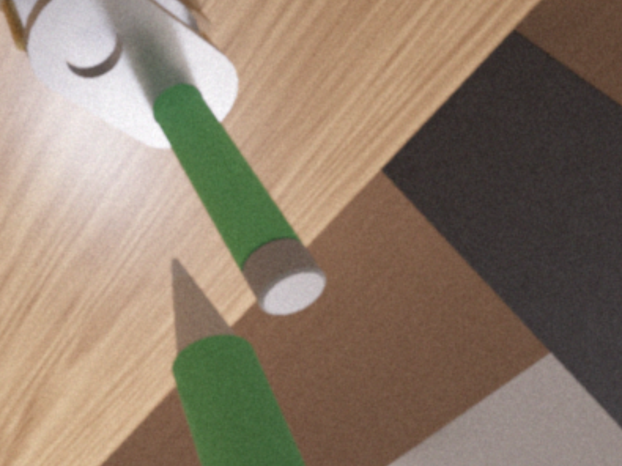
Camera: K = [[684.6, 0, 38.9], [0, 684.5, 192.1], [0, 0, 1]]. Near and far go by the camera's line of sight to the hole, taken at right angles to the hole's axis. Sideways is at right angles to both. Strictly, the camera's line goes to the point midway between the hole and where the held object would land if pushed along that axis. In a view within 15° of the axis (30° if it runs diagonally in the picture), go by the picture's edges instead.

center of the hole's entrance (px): x=94, y=53
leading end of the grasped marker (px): x=174, y=260
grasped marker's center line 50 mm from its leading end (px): x=241, y=438
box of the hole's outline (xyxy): [65, 25, 122, 78]
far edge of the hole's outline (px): x=104, y=74
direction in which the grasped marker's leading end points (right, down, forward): [-0.11, -0.62, 0.78]
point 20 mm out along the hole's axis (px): x=111, y=86

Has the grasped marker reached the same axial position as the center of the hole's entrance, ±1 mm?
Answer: no
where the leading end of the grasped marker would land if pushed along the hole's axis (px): x=94, y=93

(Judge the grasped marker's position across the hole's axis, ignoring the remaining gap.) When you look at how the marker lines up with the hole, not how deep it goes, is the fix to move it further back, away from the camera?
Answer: No

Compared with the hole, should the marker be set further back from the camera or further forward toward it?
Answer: Further forward

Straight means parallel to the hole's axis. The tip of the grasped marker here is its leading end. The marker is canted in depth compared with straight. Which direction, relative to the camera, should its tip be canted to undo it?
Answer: Toward the camera
